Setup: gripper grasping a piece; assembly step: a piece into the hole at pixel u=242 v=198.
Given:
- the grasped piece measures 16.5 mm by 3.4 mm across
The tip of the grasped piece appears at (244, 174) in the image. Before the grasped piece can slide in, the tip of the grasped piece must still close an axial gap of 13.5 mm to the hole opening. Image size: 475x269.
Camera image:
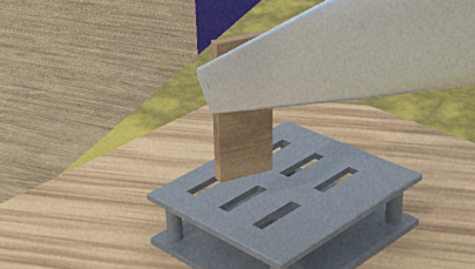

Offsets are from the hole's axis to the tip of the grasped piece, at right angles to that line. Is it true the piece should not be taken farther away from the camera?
No
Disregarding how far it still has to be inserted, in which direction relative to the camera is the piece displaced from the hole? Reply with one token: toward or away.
toward
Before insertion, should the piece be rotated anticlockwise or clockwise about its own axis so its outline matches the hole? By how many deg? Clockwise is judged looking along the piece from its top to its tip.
anticlockwise, 18°
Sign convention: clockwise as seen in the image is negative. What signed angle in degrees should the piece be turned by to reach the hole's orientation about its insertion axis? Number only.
18
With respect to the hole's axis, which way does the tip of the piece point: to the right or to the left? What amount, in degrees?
left, 1°
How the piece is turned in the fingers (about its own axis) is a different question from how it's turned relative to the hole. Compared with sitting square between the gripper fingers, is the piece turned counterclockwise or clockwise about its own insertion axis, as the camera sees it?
Clockwise
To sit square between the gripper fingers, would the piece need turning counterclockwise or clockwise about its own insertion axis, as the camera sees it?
Counterclockwise
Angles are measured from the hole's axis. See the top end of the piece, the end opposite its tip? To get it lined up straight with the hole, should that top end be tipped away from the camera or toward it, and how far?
Toward the camera, 4 degrees.
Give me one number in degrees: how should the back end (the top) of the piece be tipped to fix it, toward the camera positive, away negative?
+4°
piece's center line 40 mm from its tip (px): (241, 38)
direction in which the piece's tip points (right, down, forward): [0.06, 0.90, 0.43]
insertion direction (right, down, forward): [0.07, 0.87, 0.49]
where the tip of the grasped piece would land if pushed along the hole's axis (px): (245, 214)
